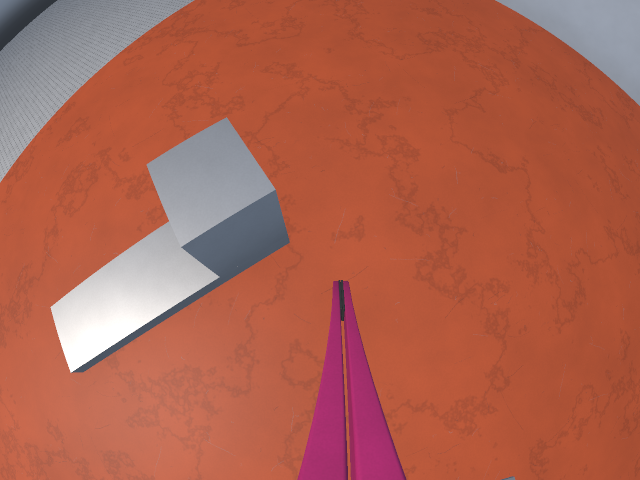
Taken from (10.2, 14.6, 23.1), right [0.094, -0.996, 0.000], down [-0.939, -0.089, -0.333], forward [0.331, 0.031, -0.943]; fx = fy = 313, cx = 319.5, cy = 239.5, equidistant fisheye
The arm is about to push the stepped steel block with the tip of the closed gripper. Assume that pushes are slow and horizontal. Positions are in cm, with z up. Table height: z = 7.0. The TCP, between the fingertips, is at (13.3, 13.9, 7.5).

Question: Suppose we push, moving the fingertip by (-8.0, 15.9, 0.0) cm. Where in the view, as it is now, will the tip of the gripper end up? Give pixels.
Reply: (67, 376)

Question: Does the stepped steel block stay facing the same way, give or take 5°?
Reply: Yes.

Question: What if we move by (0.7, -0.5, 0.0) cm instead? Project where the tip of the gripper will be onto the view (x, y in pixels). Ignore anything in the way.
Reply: (350, 273)
